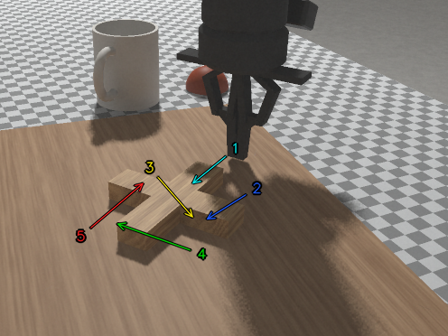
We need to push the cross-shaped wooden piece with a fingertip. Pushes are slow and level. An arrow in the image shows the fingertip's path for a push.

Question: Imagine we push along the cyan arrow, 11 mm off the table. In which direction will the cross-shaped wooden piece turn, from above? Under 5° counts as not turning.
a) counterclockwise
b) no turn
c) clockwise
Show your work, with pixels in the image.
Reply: The push goes from (225, 156) to (193, 182).
In the image, it goes mostly left.
The center of mass is at (174, 201).
The push's line passes through the center of mass.
Pushing left, through the center of mass, slides it with almost no turn.
Answer: b
